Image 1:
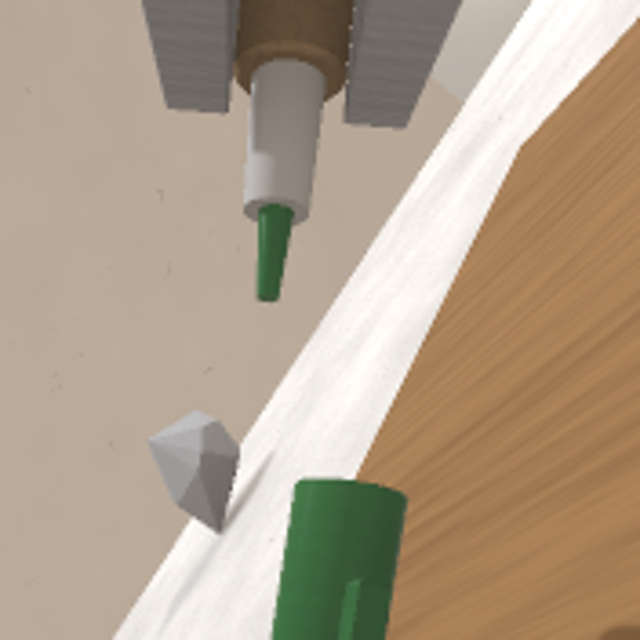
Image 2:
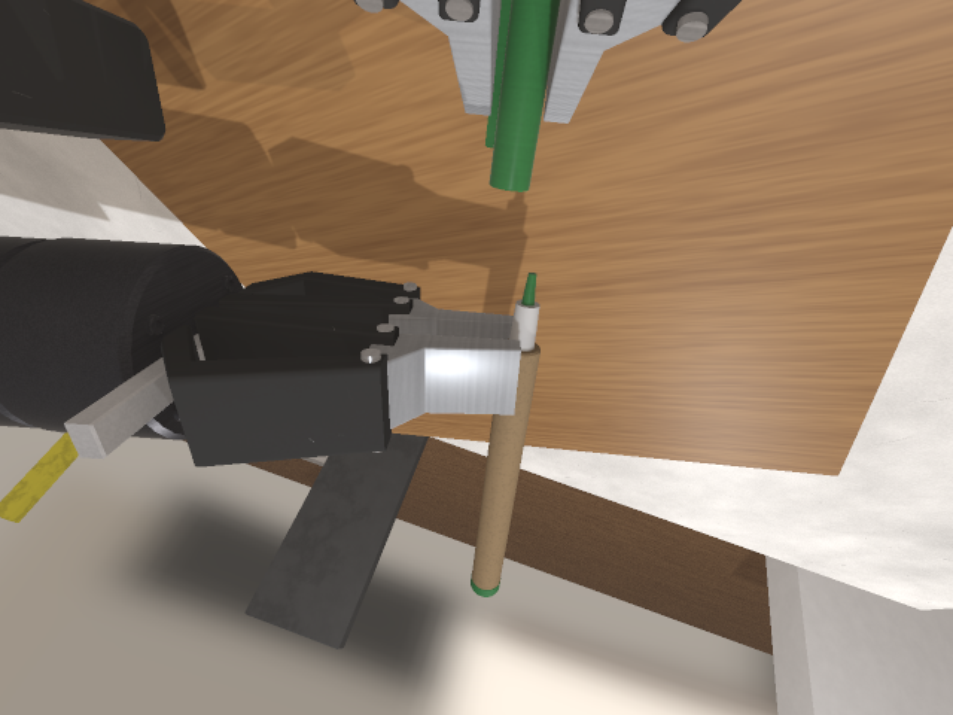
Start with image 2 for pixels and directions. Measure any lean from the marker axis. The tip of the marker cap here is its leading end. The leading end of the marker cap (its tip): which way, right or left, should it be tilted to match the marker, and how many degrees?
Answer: Right, 2°
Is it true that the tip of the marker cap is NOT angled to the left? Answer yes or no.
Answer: no
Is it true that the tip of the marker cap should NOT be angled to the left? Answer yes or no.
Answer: yes
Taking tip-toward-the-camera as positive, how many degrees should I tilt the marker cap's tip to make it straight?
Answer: 3 degrees
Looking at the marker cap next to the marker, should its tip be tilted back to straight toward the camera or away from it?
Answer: Its tip should be tilted back toward the camera.
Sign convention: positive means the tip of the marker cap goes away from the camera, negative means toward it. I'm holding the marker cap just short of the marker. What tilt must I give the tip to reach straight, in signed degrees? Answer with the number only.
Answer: -3
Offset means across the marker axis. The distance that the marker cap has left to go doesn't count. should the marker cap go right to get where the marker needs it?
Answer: yes
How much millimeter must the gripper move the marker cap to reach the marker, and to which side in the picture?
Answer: 9 mm to the right
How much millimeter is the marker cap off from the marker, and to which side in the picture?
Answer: 9 mm to the left
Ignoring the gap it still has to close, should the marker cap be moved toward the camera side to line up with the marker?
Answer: Yes
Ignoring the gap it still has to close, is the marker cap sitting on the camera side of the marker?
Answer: No
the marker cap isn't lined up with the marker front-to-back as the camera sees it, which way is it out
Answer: back, away from the camera
